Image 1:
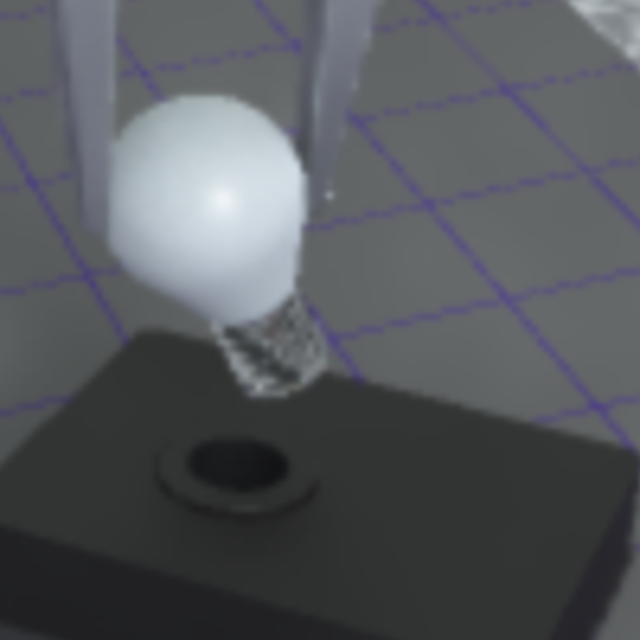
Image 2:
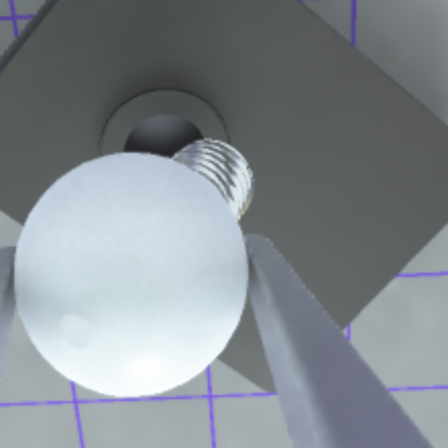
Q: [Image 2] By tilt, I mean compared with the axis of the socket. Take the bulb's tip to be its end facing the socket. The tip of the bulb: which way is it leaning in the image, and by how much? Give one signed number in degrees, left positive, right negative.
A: -25°

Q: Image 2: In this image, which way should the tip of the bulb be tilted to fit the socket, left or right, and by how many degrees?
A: Left, 25 degrees

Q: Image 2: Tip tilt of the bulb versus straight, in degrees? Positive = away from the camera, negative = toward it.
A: +8°

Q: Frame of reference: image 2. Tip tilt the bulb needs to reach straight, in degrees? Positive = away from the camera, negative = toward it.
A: -8°

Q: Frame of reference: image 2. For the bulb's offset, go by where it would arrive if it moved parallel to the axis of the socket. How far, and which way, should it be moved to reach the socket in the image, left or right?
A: 6.1 mm left

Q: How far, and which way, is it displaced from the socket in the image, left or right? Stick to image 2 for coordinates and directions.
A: 6.1 mm right
